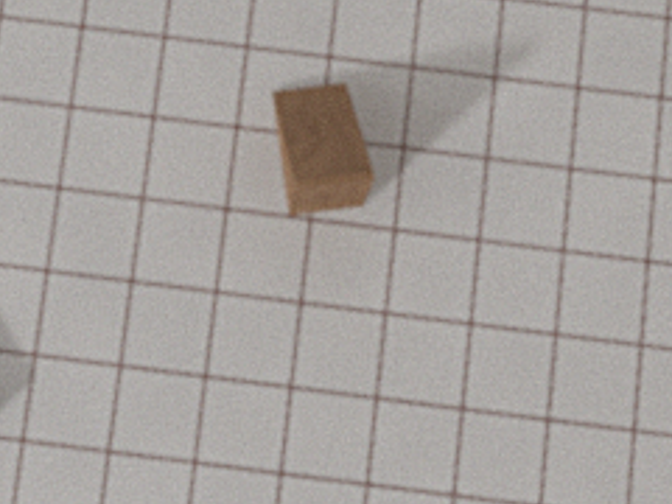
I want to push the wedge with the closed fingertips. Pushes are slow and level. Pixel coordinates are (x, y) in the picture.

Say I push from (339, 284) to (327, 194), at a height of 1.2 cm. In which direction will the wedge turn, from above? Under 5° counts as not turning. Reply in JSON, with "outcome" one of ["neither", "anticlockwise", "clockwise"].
{"outcome": "neither"}
